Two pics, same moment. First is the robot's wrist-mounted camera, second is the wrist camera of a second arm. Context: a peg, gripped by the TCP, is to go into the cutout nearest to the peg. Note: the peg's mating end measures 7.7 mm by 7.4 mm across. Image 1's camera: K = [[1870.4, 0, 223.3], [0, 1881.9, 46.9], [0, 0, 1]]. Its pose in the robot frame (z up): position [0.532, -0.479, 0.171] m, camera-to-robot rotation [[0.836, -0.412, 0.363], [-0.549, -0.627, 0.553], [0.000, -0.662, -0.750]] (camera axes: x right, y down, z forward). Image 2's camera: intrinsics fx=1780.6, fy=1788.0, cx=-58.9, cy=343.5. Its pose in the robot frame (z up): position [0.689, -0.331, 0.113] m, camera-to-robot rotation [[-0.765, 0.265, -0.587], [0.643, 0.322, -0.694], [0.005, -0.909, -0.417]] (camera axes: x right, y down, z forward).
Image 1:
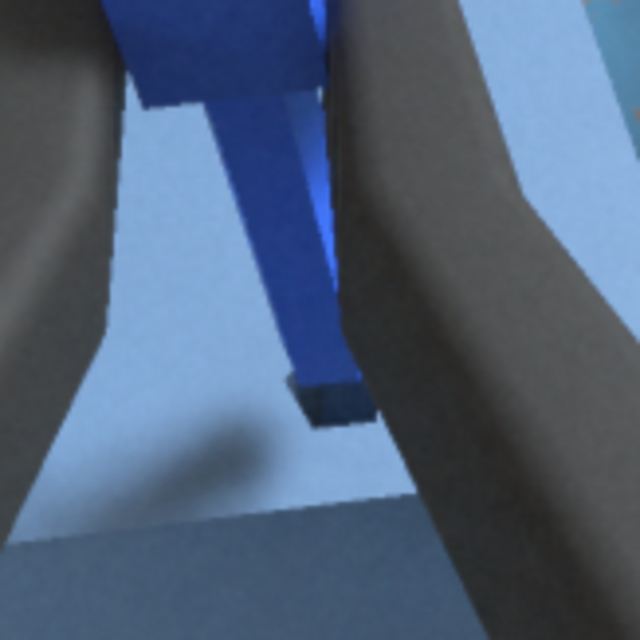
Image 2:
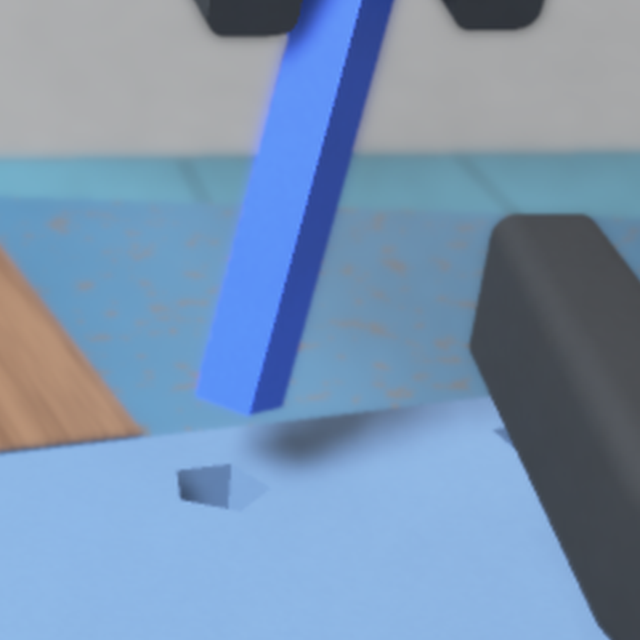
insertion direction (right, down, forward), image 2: [-0.01, 0.91, 0.42]
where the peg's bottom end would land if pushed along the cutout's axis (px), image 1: (324, 399)
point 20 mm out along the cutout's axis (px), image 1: (348, 243)
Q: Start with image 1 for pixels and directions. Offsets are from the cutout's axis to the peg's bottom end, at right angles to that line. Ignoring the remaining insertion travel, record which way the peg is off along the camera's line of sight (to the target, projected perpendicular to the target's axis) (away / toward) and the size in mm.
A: Toward, 1.2 mm
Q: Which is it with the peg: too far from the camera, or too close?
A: Too close to the camera, 1.2 mm.
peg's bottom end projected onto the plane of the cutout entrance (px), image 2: (228, 479)
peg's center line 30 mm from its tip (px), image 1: (262, 117)
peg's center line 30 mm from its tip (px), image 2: (328, 48)
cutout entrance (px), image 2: (219, 486)
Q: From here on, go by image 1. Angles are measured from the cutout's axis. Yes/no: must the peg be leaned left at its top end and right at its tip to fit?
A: no
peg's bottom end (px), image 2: (235, 395)
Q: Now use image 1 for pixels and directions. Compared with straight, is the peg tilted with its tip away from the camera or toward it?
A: It's tilted with its tip away from the camera.
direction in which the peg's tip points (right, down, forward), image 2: [-0.19, 0.92, 0.35]
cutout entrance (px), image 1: (336, 387)
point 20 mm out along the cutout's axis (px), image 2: (237, 270)
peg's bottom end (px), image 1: (328, 345)
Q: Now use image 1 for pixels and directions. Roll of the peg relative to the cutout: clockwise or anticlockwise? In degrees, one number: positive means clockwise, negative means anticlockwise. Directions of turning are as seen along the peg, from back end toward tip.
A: 7.7
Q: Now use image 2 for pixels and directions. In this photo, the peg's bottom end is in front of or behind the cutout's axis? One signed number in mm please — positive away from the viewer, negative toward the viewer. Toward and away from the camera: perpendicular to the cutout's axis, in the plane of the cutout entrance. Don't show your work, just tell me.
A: 1.4
